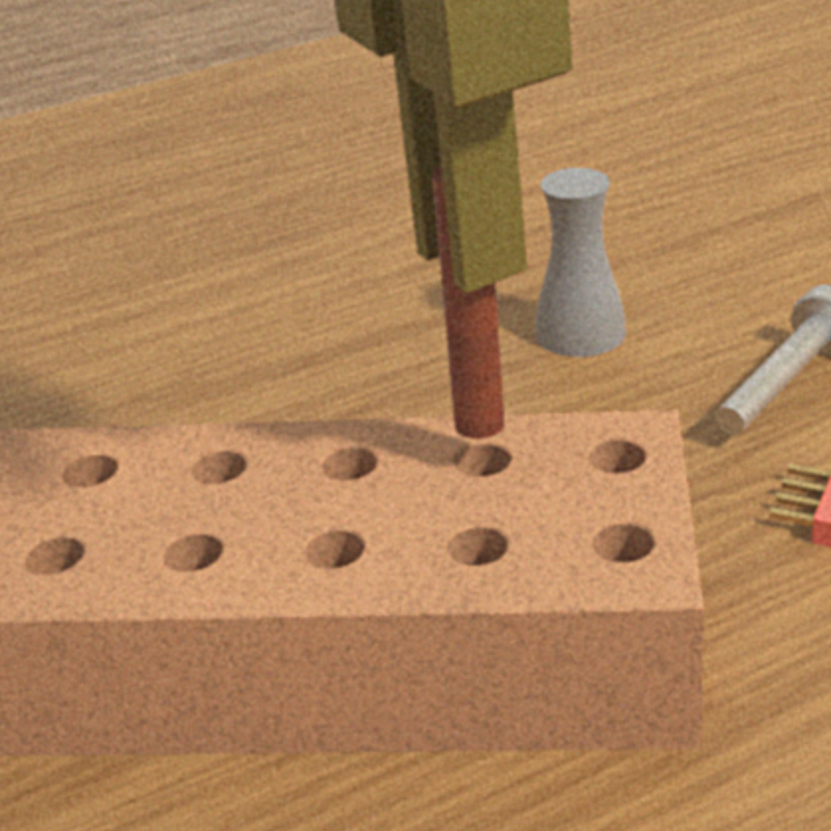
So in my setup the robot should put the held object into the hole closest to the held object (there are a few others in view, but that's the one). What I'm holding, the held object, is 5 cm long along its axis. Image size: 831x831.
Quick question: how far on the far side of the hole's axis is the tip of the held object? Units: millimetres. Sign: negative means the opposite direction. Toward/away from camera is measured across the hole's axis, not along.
-0.8

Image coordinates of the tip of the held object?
[479, 424]

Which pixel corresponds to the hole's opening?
[482, 458]

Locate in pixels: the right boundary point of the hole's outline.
[510, 456]

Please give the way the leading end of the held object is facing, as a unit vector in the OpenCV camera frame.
[0.07, 0.86, 0.51]

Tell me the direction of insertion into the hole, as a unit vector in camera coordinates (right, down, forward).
[0.07, 0.86, 0.51]

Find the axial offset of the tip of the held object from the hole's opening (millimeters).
8.2 mm

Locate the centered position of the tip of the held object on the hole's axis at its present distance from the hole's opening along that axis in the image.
[479, 421]

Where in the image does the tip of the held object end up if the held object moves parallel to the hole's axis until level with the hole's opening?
[482, 461]
